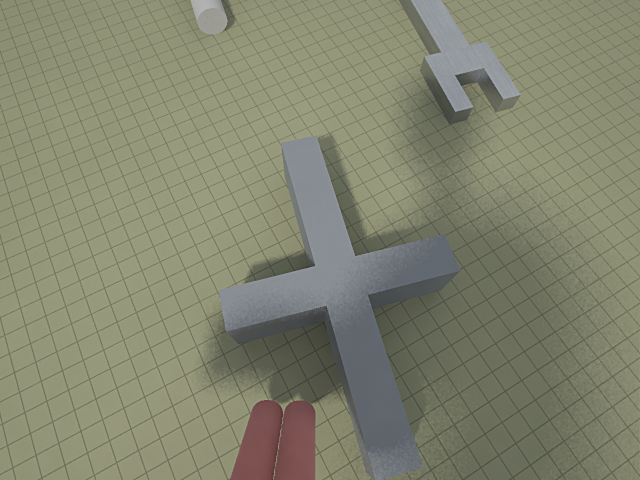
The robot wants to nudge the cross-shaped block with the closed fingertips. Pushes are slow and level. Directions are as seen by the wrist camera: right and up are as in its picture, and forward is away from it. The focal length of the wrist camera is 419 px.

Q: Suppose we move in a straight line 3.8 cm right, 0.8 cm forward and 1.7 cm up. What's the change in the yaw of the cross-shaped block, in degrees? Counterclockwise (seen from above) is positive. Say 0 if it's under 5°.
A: 24
